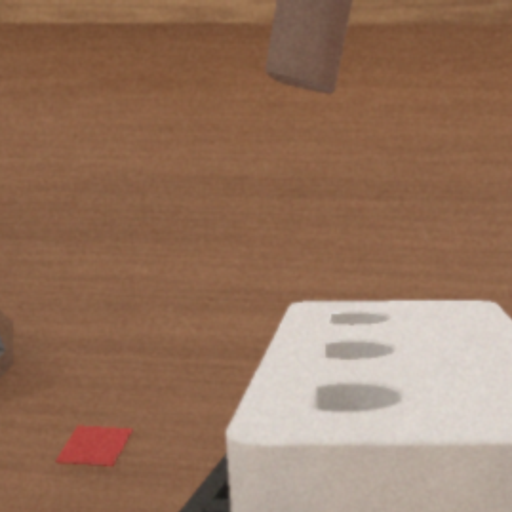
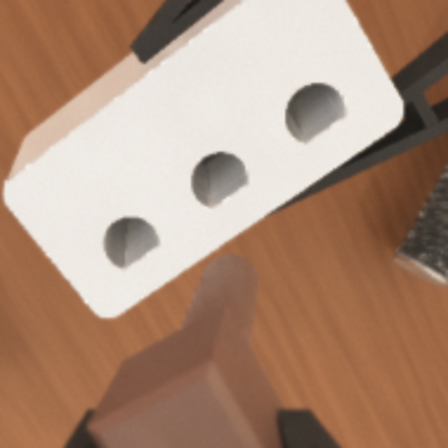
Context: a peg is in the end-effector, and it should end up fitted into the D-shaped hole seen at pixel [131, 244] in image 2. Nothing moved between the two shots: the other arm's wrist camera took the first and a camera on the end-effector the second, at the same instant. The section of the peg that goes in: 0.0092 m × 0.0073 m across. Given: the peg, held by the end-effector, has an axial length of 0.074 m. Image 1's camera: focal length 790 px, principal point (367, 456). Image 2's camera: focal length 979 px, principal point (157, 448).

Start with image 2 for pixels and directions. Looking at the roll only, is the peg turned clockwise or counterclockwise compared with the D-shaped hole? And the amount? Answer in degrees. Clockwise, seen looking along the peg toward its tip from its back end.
Clockwise, 5°
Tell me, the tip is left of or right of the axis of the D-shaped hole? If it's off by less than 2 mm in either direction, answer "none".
Right
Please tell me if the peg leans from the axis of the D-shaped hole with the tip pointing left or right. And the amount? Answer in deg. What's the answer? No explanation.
Right, 7°
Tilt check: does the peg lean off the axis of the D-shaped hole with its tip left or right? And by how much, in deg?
Right, 7°
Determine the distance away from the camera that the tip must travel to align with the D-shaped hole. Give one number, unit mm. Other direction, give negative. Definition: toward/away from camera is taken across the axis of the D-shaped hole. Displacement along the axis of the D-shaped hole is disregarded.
3.4
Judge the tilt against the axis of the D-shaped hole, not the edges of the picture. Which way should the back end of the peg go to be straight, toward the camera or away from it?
Away from the camera, by 11°.
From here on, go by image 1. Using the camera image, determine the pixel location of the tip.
(294, 84)
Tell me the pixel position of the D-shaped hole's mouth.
(353, 317)
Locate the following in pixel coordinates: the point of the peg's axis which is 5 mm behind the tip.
(302, 35)
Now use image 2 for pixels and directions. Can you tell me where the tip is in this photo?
(230, 283)
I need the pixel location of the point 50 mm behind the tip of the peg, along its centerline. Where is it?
(205, 376)
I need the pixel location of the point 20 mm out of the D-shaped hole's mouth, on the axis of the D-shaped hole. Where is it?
(128, 286)
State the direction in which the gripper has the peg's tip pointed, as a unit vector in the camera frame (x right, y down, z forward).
[0.12, -0.36, 0.92]
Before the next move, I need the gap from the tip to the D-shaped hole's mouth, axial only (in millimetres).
29.0 mm
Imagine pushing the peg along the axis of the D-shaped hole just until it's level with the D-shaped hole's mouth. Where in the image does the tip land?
(219, 221)
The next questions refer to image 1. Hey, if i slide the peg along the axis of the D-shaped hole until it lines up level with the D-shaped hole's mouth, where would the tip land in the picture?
(302, 341)
